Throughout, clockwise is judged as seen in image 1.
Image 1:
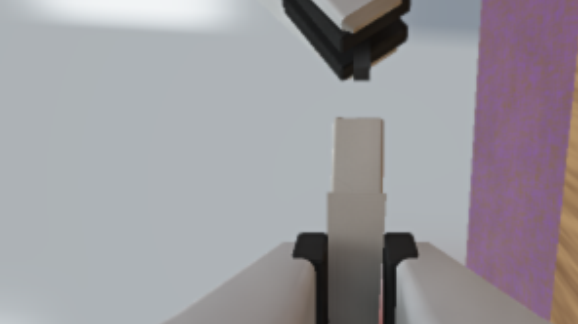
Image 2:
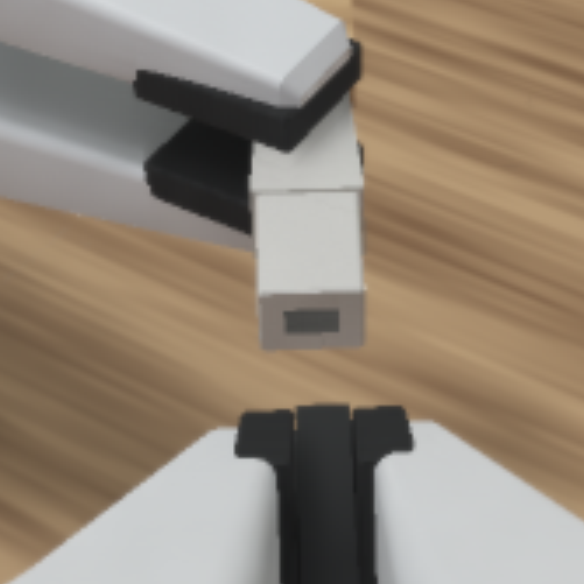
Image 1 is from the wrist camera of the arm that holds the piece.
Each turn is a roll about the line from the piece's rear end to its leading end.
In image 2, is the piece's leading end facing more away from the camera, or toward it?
Toward
